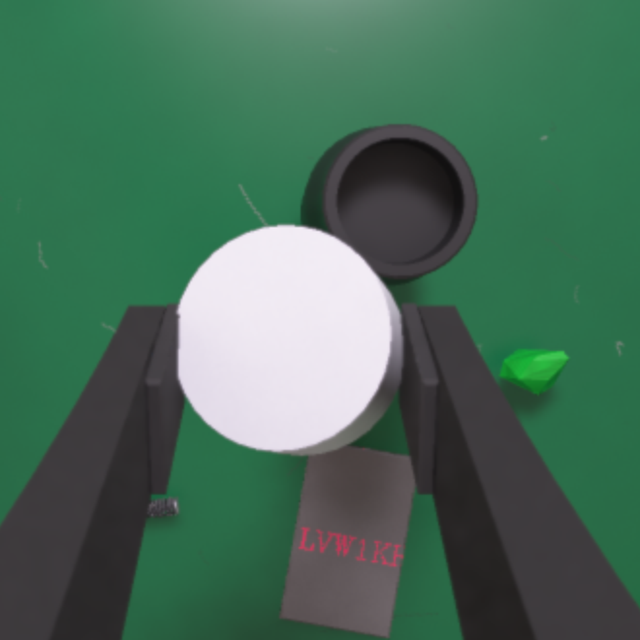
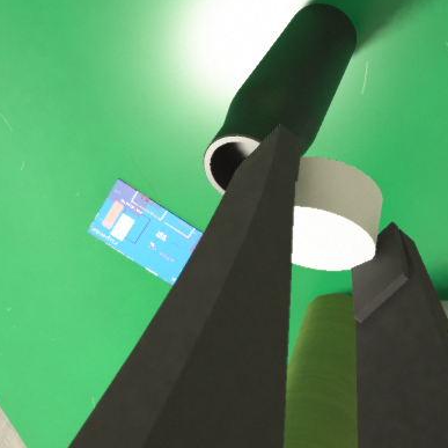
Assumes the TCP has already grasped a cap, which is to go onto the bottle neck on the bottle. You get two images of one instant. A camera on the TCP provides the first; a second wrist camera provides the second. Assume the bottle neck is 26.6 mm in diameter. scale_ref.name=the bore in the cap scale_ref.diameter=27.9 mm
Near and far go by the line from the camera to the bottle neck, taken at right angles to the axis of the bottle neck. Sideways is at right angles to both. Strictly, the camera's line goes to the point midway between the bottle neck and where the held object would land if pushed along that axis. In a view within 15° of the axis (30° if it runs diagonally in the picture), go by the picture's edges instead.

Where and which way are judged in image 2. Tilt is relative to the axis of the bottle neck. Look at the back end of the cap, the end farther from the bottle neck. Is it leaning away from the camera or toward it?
Away
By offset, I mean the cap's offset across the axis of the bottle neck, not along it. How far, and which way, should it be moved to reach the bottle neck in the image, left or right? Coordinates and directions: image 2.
23.6 mm left
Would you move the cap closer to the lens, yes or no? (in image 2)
No
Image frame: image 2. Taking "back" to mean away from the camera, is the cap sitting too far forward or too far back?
too far forward
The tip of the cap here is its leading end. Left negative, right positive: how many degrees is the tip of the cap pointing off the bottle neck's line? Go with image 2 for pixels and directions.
-9°
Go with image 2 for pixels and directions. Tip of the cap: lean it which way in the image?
Right
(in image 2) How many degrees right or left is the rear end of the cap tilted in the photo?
9° right.
